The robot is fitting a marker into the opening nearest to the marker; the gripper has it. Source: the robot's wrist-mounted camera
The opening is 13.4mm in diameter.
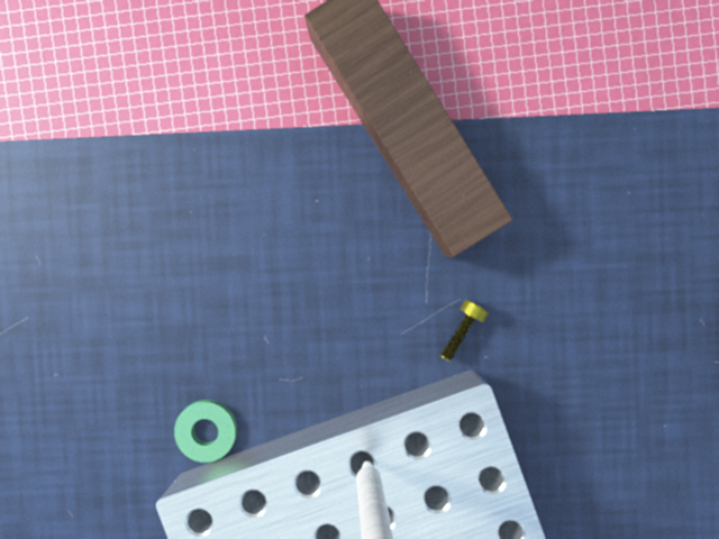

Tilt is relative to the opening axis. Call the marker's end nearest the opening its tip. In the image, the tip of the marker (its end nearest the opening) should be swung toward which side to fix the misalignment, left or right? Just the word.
right

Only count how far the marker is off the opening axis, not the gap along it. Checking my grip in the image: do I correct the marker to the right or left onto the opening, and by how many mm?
Left, 2.3 mm

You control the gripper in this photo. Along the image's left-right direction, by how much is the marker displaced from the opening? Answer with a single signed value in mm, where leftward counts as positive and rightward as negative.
-2.3 mm

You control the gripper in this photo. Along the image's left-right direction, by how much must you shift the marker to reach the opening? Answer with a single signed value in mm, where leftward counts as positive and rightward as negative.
+2.3 mm

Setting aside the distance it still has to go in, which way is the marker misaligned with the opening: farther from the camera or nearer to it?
Nearer

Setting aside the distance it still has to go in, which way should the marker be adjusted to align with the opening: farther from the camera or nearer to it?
Farther

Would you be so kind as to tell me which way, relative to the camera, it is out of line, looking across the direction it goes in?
Toward the camera
